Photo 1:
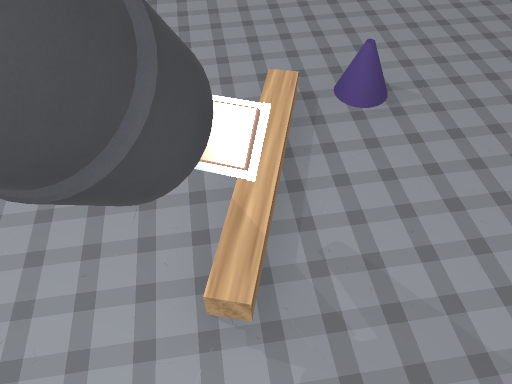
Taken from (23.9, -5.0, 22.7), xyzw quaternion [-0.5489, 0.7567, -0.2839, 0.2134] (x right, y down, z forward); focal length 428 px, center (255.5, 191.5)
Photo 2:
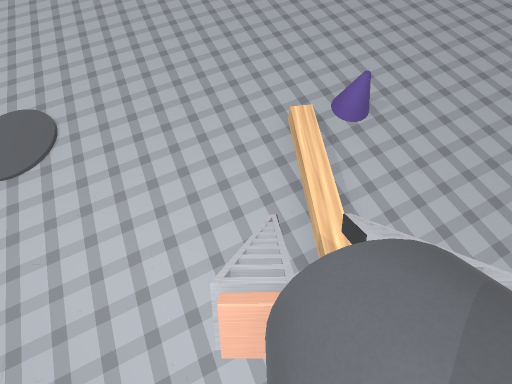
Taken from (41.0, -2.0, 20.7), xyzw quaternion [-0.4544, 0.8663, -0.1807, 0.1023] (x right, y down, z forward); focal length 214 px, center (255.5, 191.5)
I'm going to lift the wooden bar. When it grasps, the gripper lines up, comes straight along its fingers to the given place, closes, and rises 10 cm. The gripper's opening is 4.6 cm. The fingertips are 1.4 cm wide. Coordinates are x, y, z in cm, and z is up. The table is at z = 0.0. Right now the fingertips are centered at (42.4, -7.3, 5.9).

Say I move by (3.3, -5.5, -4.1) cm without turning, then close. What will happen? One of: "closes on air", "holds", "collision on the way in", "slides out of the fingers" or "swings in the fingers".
holds

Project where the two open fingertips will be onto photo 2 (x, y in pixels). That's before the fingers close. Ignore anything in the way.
(298, 178) and (344, 177)

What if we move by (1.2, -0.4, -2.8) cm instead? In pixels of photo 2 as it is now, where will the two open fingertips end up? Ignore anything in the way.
(270, 219) and (324, 218)

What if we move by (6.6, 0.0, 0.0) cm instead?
(228, 158) and (285, 158)
